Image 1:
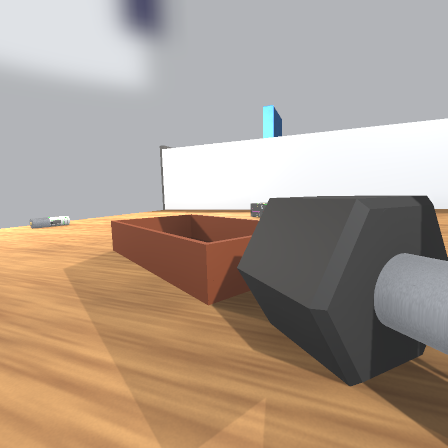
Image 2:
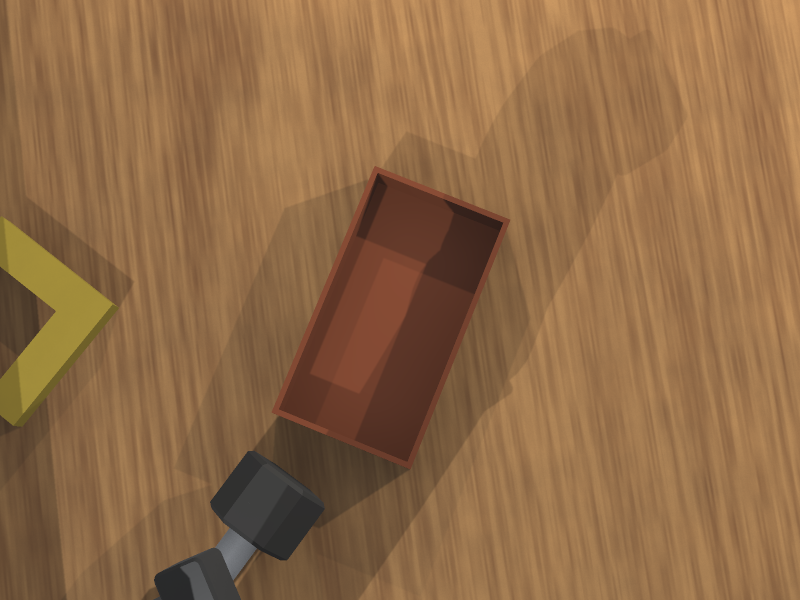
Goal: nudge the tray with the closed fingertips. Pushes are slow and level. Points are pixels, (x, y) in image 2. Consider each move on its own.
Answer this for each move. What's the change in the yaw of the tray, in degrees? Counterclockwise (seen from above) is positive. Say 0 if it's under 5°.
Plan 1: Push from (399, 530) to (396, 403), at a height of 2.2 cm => 0
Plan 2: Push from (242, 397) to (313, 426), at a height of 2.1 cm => 14
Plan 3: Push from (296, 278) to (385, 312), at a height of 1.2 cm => 0
